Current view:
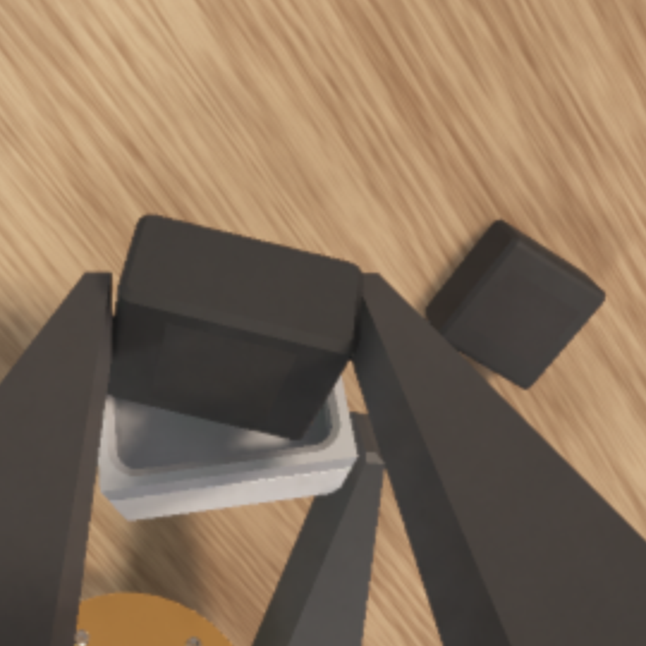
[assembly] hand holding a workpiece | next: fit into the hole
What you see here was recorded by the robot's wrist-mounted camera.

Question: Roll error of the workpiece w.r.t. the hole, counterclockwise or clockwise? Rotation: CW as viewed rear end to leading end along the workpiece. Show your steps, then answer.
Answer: Across its leading end, its midline runs from (119, 357) to (302, 401)
Matched to the hole, that would run from (116, 384) to (300, 374)
So it's rolled about 18° clockwise
So: Clockwise

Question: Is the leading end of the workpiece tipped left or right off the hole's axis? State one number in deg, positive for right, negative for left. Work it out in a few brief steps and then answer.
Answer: Leading end at (210, 379)
30 mm back along its center line: (238, 300)
If it were straight, that would be at (204, 330)
The difference has a component of 33.8 px right
At about 5.83 px/mm, that's 33.8 / 5.83 = 5.8 mm
Its rear end leans asin(5.8 / 30) = 11° that way, so its leading end points left
So: -11

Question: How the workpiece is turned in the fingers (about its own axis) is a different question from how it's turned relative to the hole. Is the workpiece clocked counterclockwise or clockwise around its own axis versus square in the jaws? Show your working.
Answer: Across its leading end, its midline runs from (119, 357) to (302, 401)
Square in the fingers, that would run from (116, 374) to (302, 384)
So it's rolled about 11° clockwise
So: Clockwise

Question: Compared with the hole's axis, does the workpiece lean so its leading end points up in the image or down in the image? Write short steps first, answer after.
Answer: Leading end at (210, 379)
30 mm back along its center line: (238, 300)
If it were straight, that would be at (204, 330)
The difference has a component of 32.3 px up in the image
At about 5.58 px/mm, that's 32.3 / 5.58 = 5.8 mm
Its rear end leans asin(5.8 / 30) = 11° that way, so its leading end points down in the image
So: Down

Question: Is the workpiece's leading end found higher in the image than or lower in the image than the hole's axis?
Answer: Higher

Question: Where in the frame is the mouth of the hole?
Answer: (220, 401)

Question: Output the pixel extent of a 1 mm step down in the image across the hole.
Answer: 5.0

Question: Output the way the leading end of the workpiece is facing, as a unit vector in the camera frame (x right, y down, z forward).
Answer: [-0.17, 0.64, 0.75]

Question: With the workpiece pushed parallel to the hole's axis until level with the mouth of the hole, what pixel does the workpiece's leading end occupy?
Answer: (211, 385)

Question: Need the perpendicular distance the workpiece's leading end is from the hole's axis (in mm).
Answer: 3.7
